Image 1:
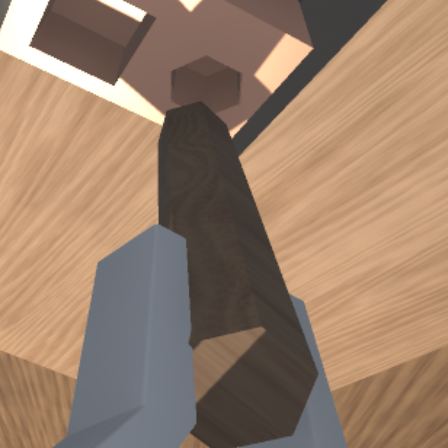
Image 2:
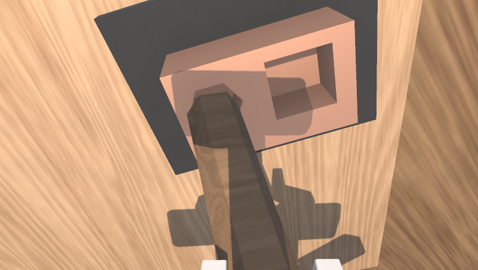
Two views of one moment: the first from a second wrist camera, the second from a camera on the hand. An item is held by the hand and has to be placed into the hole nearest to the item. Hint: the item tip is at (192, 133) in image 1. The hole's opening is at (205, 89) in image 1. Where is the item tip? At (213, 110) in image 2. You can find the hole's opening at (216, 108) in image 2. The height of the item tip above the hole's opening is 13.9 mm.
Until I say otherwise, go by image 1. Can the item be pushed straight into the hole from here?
Not yet. Tilt the item's tail end 6° to the left and 20° away from the viewer, pivoting on its leading end. Turn it 15° anticlockwise, as seen from its tail end. Shift the item 3.5 mm to the right and 6.1 mm toward the viewer. Then guide it straight in.
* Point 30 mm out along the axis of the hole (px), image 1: (203, 159)
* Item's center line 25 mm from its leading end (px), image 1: (199, 174)
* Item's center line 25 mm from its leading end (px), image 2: (228, 161)
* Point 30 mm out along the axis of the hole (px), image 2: (220, 147)
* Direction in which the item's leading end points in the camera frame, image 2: [-0.26, -0.77, 0.59]
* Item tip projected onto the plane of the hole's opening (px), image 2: (212, 95)
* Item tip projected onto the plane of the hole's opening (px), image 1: (193, 103)
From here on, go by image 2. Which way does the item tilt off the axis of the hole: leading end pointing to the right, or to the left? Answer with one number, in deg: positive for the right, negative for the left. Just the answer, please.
-9
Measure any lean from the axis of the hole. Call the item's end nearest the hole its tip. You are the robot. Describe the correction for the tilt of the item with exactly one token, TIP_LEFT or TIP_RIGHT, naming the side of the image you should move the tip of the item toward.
TIP_RIGHT
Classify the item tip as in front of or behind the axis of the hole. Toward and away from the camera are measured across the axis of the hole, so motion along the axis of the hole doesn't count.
In front
